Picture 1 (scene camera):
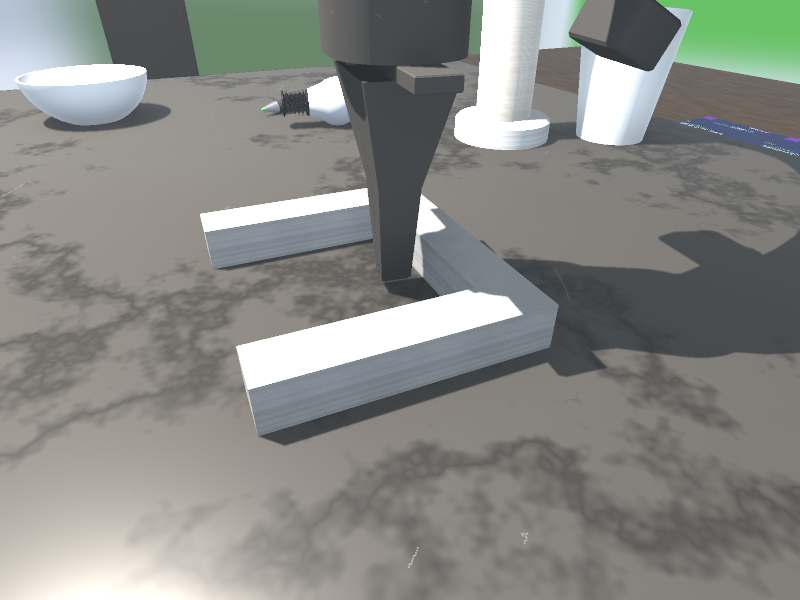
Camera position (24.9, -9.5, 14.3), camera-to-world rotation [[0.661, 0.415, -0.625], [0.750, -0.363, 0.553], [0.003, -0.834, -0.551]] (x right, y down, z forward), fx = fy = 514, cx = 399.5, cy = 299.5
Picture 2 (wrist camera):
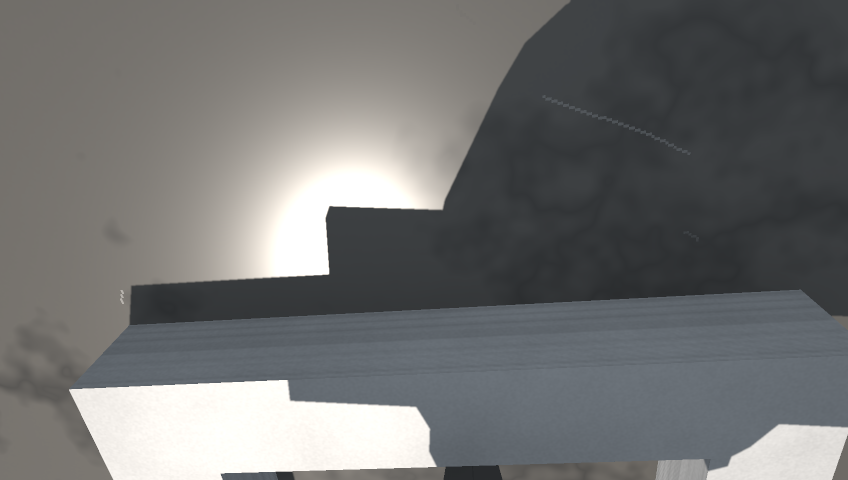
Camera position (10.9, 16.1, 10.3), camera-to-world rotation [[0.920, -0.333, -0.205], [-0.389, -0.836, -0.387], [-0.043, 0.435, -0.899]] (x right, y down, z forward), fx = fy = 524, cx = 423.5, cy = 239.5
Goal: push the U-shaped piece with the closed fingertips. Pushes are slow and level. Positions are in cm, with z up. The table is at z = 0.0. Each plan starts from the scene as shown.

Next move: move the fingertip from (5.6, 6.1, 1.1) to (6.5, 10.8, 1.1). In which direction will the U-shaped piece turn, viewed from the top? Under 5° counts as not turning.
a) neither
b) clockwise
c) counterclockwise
b

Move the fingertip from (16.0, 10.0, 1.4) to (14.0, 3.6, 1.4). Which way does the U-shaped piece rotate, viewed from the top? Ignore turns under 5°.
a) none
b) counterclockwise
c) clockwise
c

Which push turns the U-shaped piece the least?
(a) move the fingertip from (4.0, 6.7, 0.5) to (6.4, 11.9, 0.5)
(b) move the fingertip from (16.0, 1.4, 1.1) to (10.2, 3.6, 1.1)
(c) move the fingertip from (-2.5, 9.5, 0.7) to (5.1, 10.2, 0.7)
(b)

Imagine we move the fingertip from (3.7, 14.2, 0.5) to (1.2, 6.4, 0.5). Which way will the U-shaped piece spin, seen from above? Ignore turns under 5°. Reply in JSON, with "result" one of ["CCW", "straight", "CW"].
{"result": "CCW"}

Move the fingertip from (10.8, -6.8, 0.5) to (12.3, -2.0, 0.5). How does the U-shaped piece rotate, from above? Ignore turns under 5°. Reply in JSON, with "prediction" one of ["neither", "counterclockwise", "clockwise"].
{"prediction": "counterclockwise"}

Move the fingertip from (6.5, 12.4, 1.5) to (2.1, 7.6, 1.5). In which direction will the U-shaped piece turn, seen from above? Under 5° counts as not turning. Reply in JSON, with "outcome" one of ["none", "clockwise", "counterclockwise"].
{"outcome": "counterclockwise"}

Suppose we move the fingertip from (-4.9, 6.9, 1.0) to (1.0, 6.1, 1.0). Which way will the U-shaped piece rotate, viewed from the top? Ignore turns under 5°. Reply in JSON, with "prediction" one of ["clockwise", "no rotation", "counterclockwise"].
{"prediction": "no rotation"}

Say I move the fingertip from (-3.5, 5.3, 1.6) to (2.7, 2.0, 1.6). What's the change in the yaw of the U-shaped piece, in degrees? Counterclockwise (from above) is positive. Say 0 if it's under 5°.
15

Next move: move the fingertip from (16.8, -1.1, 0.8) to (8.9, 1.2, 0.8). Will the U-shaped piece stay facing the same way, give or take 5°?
No
